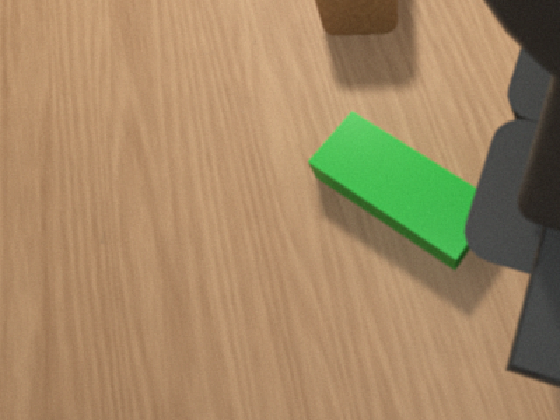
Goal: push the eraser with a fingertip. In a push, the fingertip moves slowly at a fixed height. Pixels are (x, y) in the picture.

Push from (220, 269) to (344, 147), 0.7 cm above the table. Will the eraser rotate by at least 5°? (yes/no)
yes
